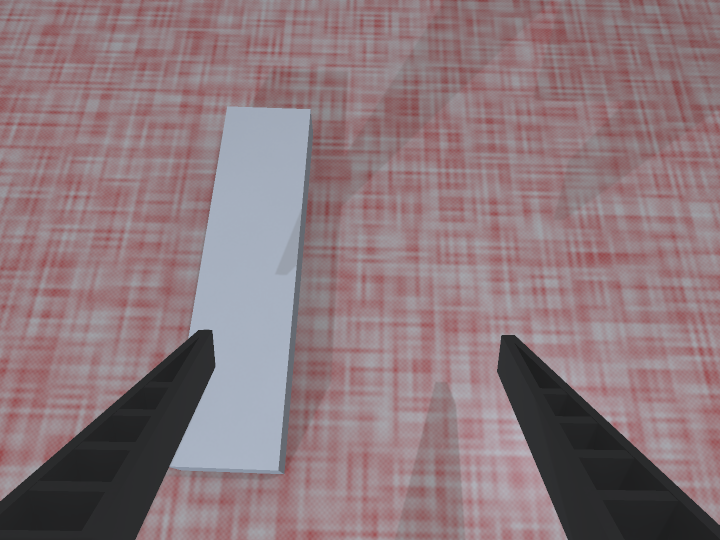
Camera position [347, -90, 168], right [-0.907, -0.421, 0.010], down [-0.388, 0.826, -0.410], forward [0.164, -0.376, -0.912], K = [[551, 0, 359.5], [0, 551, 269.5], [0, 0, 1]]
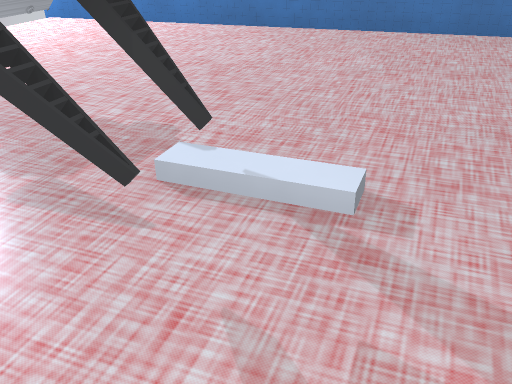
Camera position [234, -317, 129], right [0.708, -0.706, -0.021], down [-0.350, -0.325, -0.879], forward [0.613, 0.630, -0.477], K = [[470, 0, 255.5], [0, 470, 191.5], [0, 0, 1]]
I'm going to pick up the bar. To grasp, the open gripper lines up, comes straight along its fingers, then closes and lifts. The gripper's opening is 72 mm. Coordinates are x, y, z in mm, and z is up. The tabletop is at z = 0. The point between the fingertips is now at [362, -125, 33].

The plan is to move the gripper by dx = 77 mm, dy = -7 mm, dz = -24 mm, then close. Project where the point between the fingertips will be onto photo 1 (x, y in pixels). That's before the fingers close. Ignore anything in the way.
[146, 252]

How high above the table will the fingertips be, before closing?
9 mm

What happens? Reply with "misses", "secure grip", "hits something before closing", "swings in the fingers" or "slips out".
hits something before closing

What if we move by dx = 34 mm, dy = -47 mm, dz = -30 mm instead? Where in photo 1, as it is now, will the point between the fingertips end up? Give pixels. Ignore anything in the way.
[325, 213]

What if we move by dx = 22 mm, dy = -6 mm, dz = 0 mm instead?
[291, 295]

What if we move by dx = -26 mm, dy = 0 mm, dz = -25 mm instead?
[439, 412]

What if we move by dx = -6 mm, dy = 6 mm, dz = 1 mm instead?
[367, 383]

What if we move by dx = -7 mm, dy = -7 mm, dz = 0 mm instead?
[391, 336]

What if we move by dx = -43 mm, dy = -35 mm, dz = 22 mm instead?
[594, 267]
